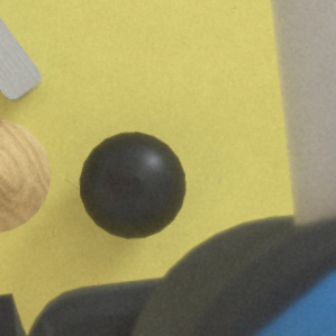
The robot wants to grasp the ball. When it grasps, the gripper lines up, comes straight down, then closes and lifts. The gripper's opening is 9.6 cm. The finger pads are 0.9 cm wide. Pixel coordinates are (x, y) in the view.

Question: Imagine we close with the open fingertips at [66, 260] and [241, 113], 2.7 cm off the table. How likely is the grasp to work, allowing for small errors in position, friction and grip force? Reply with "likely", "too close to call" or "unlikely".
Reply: likely
